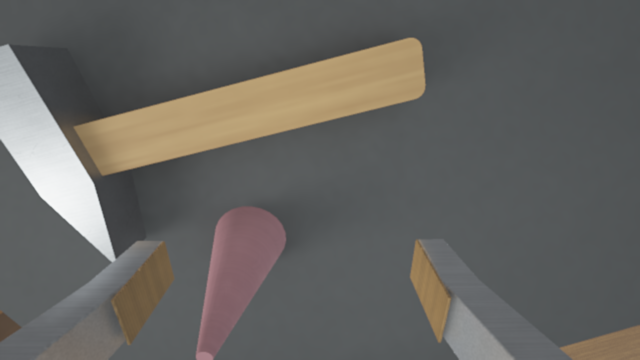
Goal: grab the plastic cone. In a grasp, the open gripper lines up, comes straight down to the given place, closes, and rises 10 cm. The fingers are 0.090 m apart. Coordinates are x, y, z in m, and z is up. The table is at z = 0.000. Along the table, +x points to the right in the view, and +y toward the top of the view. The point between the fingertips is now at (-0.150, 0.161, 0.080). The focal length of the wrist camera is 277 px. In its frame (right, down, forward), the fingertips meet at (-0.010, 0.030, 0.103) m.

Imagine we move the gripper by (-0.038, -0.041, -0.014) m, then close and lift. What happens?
It's held firmly, and lifts cleanly.

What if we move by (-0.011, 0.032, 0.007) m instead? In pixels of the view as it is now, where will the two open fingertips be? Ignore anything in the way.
(100, 188) and (398, 186)

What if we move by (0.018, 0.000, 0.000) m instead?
(218, 260) and (460, 258)

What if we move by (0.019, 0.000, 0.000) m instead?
(221, 260) and (464, 258)

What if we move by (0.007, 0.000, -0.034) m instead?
(218, 214) and (404, 213)
